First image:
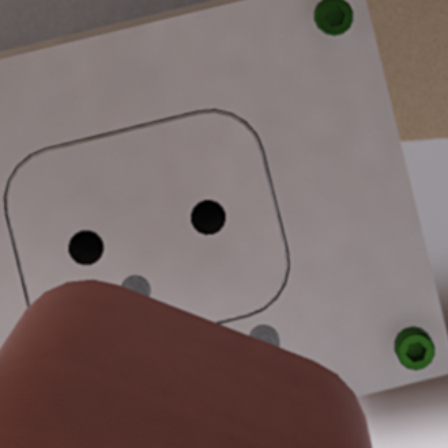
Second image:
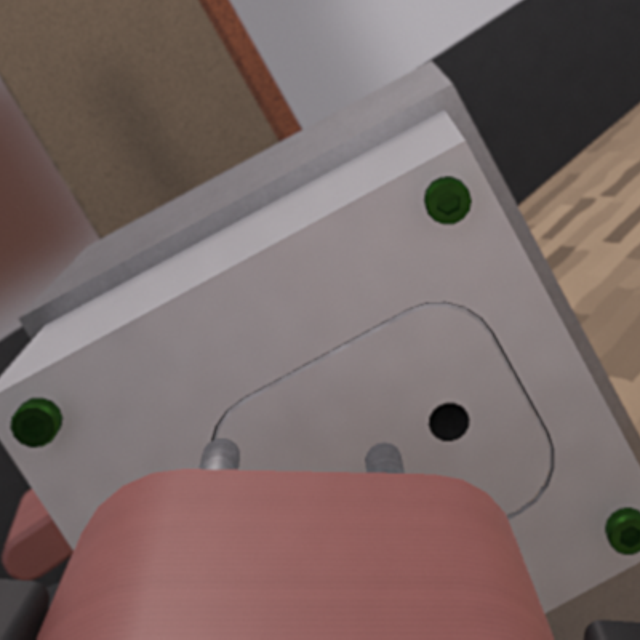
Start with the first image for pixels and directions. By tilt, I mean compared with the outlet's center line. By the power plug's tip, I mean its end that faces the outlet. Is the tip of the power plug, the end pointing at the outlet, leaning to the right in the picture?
Yes
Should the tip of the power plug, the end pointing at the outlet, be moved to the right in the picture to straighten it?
No
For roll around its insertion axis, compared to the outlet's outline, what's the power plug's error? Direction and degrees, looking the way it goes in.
Clockwise 34°
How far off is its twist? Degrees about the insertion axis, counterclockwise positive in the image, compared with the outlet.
-34
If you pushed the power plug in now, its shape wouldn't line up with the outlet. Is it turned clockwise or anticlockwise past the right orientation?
It's turned clockwise past it.
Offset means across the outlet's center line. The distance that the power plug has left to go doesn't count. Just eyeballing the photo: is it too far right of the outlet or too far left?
It's too far right.
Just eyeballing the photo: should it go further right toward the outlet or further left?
It should go further left.
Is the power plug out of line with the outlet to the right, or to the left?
right
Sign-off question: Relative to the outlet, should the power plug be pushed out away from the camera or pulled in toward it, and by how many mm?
In toward the camera, 6.7 mm
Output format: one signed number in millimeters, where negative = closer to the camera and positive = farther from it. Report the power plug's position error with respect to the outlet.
6.7
